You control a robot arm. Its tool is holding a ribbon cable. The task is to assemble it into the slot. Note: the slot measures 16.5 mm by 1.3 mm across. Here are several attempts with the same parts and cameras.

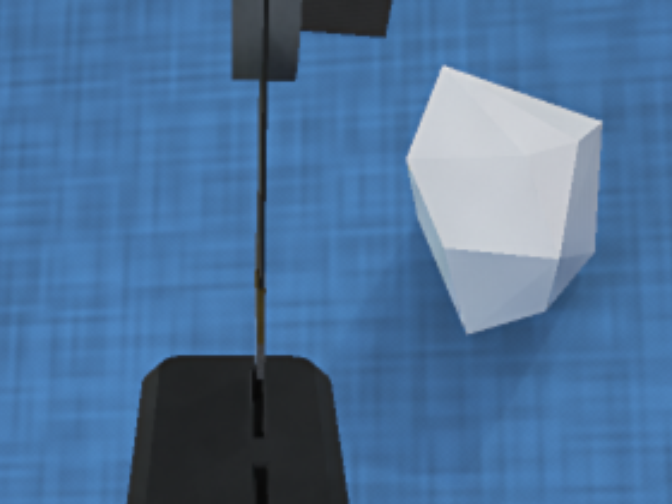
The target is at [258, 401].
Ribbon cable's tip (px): [259, 346]

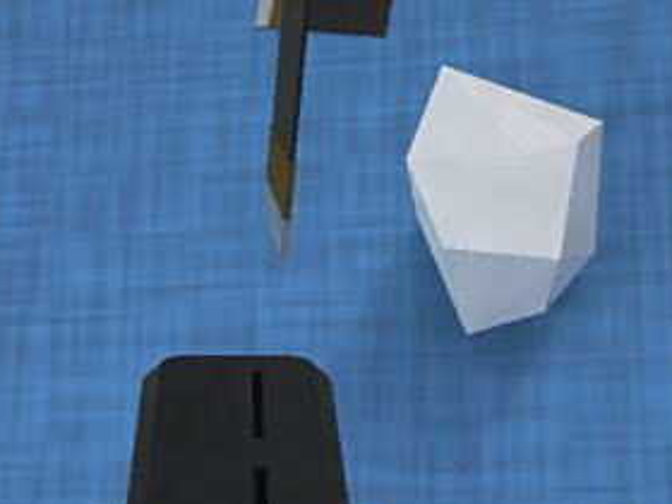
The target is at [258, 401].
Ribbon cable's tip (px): [274, 235]

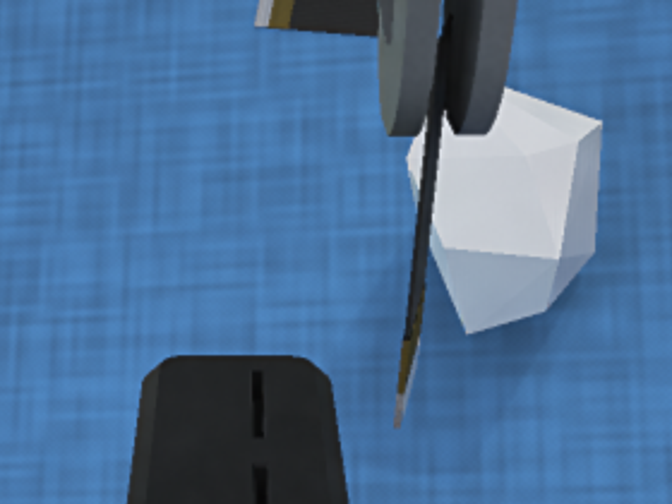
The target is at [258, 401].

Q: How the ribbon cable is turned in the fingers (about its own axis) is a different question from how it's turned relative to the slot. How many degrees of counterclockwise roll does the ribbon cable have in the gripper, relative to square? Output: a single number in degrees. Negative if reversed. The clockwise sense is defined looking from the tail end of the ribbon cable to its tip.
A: -13.2
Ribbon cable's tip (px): [405, 394]

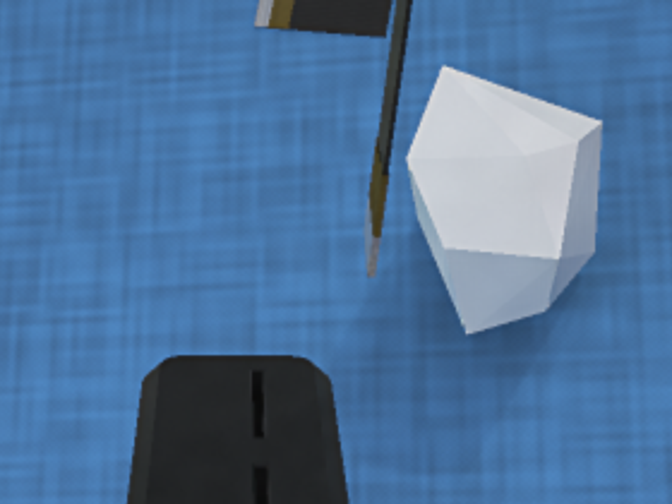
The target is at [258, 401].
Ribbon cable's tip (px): [369, 252]

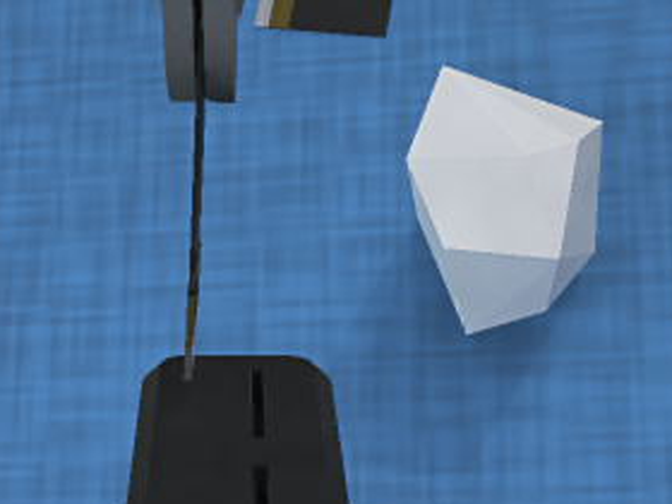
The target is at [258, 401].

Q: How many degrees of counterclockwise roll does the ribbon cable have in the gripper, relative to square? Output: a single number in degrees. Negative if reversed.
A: 0.0
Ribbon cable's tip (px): [191, 349]

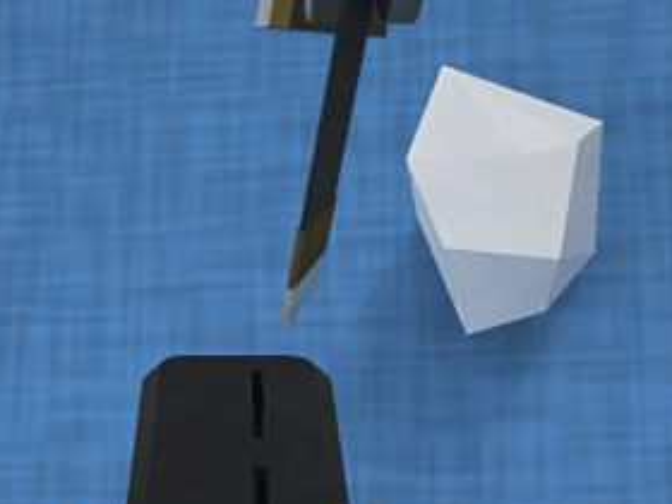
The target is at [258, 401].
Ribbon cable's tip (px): [300, 304]

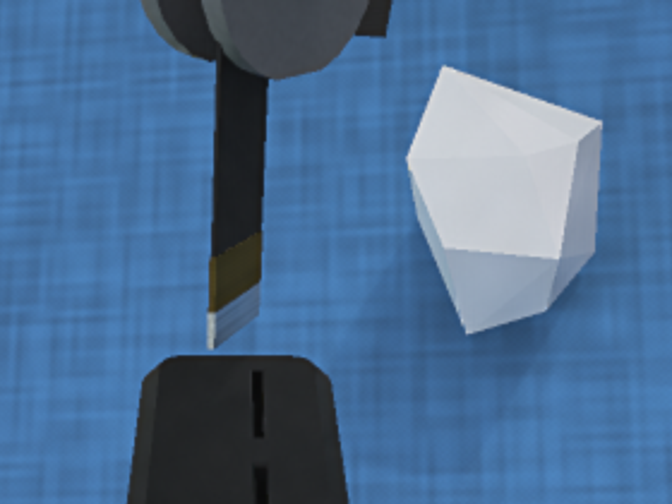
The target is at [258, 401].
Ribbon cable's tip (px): [234, 330]

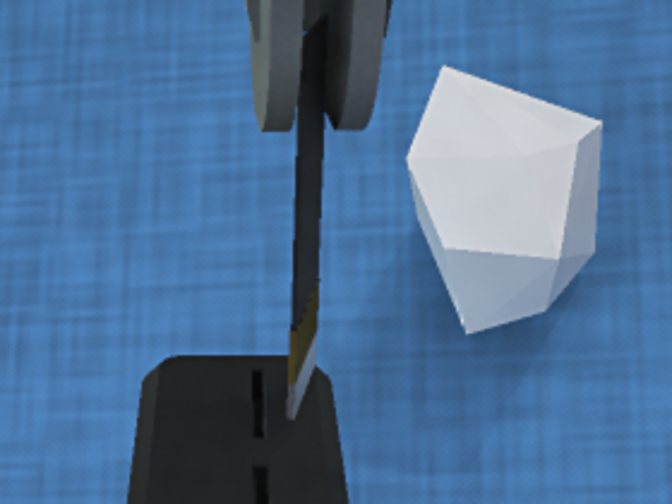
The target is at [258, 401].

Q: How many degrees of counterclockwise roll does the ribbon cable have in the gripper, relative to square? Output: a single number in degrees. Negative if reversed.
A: -16.0
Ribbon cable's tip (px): [302, 388]
